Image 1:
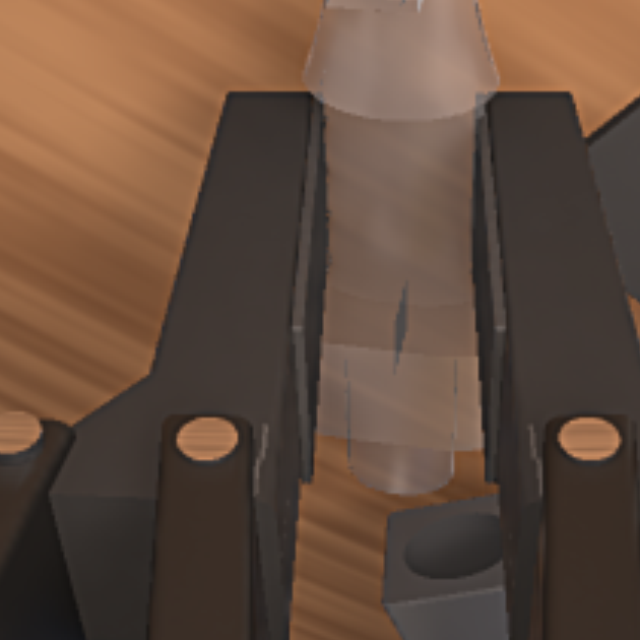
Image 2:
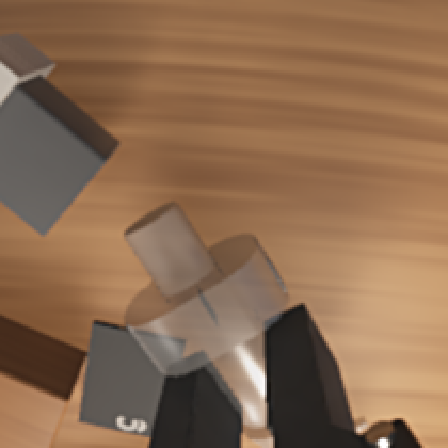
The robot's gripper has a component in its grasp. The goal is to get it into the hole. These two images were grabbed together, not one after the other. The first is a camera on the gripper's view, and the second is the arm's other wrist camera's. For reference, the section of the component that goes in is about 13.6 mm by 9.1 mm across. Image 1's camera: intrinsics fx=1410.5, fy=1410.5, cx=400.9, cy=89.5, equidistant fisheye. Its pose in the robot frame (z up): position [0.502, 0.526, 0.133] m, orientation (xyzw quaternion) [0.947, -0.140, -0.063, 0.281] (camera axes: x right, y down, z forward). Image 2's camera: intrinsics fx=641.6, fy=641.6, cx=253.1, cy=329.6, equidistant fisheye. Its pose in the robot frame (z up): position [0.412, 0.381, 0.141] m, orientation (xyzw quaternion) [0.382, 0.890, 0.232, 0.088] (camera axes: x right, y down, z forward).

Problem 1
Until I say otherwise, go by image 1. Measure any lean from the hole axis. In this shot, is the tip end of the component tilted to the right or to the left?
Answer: It's tilted to the left.
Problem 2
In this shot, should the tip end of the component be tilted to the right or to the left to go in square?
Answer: It should be tilted to the right.
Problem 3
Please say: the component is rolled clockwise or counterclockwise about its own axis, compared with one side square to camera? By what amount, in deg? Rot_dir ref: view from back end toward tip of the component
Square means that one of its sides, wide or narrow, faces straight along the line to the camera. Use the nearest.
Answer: Clockwise, 10 degrees
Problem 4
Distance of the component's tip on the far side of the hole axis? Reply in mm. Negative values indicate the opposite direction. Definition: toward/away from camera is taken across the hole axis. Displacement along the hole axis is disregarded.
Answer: 3
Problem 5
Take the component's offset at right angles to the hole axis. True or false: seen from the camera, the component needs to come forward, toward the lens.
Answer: True
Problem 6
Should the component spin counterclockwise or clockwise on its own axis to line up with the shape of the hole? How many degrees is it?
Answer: Counterclockwise, 7 degrees
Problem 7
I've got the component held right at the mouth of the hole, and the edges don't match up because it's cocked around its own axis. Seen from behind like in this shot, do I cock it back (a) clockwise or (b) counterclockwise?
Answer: b
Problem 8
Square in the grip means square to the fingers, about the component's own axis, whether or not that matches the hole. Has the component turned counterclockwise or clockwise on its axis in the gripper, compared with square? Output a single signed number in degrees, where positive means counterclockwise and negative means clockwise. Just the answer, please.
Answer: -10
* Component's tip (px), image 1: (400, 469)
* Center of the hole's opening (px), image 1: (459, 545)
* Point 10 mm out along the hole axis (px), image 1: (437, 499)
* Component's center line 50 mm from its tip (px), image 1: (400, 145)
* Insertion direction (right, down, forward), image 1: [0.30, 0.80, 0.51]
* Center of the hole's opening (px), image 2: (83, 188)
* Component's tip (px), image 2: (149, 218)
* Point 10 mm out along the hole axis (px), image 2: (120, 219)
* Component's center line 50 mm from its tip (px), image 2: (262, 388)
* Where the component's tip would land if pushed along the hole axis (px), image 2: (96, 173)
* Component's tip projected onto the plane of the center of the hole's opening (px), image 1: (433, 537)
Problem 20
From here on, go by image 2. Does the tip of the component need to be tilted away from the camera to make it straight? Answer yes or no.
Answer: yes
